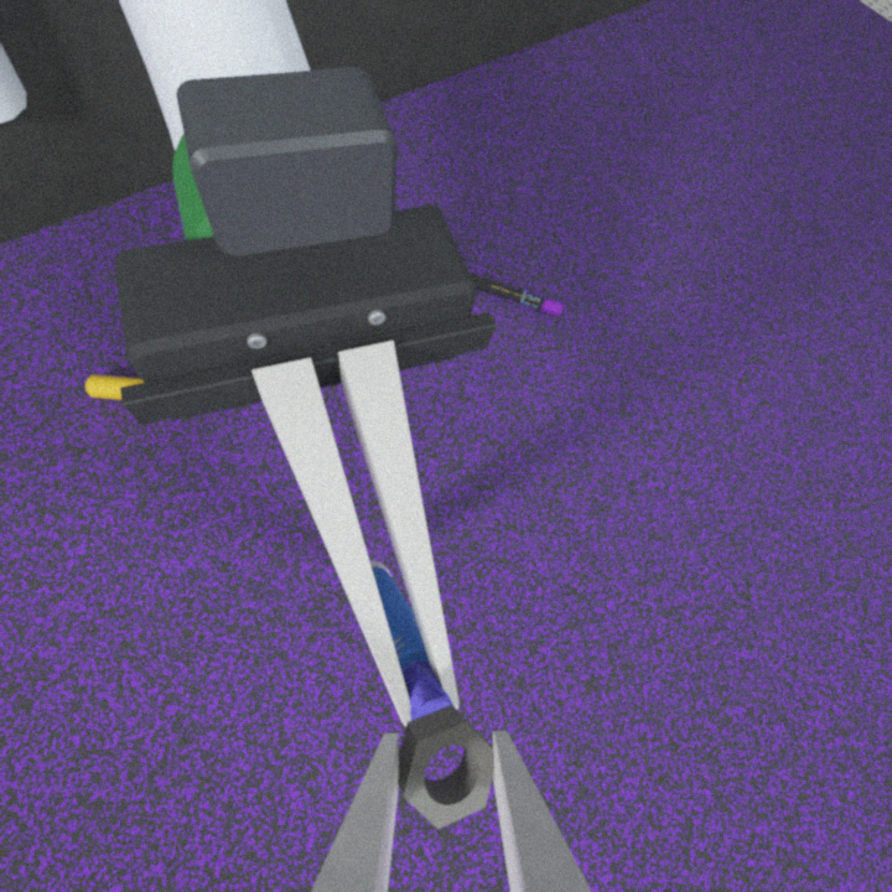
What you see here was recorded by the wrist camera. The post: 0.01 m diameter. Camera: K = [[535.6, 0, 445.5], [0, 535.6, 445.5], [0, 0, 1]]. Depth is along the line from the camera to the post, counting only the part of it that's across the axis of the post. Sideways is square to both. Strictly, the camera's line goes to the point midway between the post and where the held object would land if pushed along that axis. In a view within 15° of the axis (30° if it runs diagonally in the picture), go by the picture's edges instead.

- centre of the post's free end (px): (436,721)
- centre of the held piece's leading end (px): (438,752)
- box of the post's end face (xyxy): [415, 699, 458, 744]
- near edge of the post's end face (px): (428,702)
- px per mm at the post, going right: 4.7
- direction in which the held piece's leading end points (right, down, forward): [-0.29, 0.06, 0.95]
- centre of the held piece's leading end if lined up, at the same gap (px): (449,750)
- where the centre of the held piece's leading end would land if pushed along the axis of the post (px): (426,723)
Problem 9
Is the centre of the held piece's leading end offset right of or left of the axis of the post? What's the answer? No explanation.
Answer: left
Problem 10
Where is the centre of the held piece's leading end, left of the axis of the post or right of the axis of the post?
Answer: left
